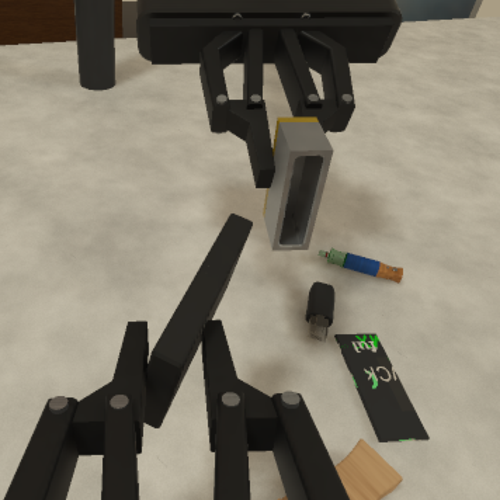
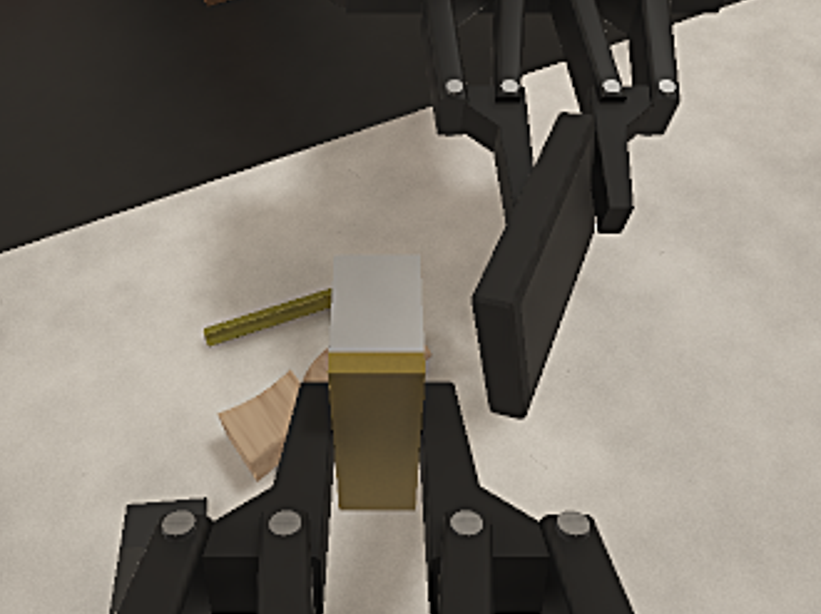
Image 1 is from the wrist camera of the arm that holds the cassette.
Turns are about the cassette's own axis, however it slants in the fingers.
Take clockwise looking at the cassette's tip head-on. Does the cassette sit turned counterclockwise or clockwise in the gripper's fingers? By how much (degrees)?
12 deg counterclockwise

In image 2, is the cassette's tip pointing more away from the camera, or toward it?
Toward
